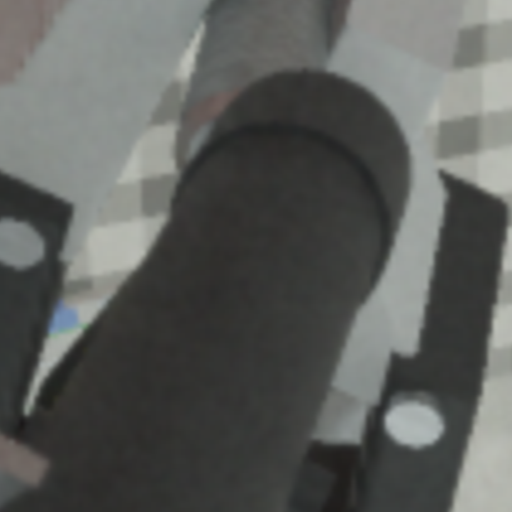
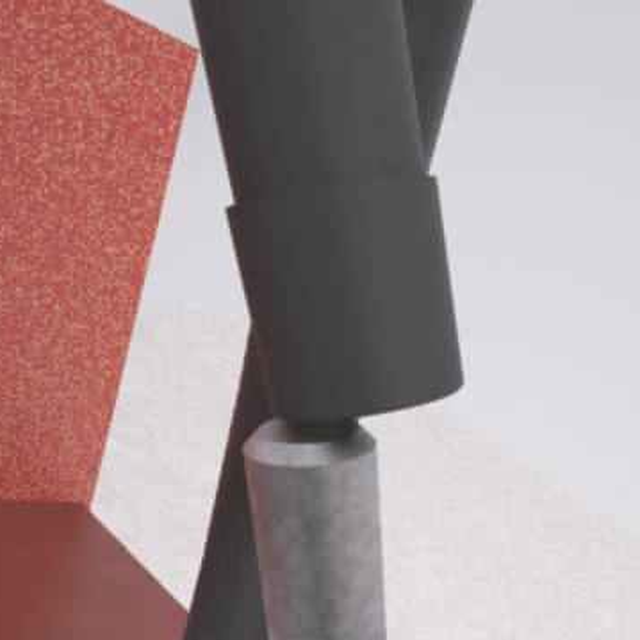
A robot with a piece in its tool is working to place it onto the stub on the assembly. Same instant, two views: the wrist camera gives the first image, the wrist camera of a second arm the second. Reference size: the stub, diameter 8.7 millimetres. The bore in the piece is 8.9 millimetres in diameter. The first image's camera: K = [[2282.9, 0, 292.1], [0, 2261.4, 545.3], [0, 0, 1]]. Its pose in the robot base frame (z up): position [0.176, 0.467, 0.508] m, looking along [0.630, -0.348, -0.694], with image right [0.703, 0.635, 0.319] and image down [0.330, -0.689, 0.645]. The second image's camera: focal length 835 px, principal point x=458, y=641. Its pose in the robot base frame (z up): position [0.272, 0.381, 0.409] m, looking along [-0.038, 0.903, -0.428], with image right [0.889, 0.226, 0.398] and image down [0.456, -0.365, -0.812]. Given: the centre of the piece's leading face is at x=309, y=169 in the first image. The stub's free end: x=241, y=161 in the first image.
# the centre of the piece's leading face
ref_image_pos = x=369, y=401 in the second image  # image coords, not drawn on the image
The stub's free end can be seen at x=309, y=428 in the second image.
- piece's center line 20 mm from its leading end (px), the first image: x=257, y=276
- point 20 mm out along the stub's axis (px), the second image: x=273, y=50
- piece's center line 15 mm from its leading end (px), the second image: x=321, y=139
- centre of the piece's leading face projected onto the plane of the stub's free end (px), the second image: x=370, y=419
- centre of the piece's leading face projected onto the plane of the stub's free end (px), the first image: x=310, y=161
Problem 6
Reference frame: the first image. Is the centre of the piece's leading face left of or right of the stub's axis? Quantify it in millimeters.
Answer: right, 4 mm
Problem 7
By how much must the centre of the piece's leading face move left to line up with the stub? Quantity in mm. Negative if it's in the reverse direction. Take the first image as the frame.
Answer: 4
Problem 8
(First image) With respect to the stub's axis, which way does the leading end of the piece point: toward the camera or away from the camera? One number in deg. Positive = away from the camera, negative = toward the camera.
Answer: 8
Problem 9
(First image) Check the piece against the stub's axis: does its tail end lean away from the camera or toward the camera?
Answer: toward
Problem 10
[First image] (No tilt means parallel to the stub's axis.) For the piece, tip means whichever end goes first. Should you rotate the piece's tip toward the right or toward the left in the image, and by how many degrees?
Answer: Toward the left, 6°
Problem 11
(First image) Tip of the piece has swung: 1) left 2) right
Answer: 2
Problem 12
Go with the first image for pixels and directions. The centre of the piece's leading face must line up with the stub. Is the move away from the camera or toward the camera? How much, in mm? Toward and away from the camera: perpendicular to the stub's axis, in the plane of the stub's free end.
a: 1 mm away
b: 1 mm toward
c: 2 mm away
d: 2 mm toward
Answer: a
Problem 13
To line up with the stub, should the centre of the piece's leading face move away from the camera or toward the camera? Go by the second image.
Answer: toward
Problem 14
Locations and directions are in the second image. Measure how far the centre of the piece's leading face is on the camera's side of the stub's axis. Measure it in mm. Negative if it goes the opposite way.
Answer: -1
